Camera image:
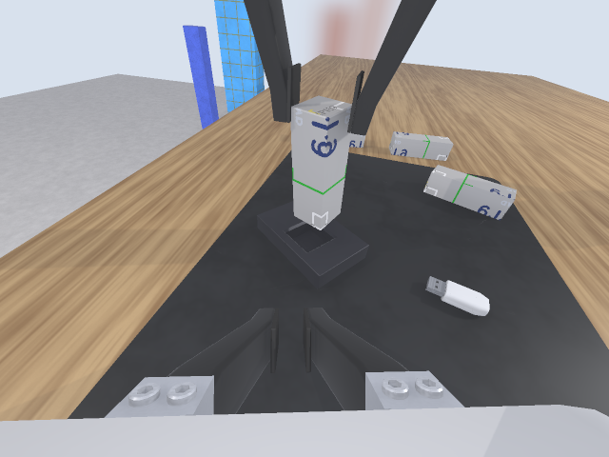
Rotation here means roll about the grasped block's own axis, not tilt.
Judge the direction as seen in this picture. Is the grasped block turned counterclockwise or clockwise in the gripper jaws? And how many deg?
23 degrees clockwise
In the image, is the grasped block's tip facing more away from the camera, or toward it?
away
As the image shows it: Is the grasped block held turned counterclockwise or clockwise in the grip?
clockwise
